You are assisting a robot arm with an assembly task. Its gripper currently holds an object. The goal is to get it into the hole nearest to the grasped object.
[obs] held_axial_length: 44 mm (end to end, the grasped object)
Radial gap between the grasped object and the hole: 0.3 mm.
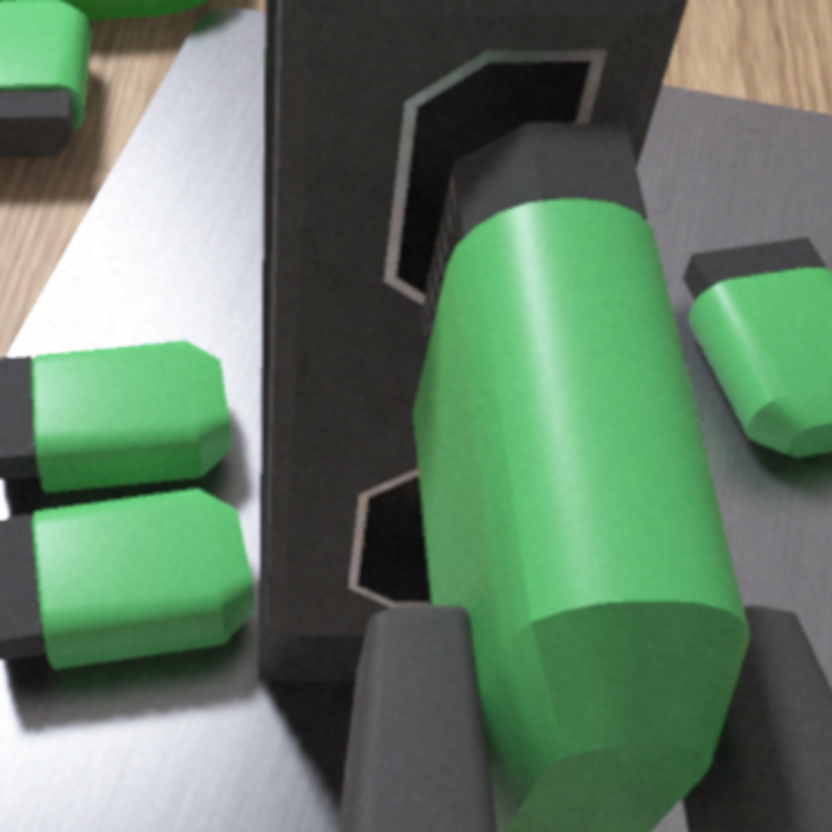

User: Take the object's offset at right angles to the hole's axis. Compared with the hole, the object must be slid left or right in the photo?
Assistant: Left
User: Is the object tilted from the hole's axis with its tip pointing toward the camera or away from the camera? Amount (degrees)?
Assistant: Toward, 4 deg
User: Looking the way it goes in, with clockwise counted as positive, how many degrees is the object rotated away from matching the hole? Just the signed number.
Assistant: +2
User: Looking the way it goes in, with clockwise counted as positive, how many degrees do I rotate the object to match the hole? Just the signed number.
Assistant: -2
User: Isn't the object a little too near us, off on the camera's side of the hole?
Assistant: No
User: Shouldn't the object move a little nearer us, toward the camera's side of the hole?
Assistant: Yes
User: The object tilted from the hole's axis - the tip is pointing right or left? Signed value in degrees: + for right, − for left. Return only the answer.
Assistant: -1
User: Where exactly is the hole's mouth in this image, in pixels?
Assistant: (481, 197)
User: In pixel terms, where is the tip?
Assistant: (508, 242)
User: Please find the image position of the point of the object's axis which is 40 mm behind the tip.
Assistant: (589, 743)
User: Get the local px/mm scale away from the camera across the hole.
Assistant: 10.0
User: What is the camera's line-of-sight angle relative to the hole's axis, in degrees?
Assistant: 42 deg
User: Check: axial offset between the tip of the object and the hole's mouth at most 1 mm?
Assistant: No
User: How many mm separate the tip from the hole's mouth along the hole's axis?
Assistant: 3.6 mm
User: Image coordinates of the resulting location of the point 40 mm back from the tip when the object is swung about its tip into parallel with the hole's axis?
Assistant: (578, 726)
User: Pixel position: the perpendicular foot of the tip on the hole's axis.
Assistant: (485, 230)
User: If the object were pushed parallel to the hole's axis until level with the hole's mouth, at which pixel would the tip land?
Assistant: (504, 209)
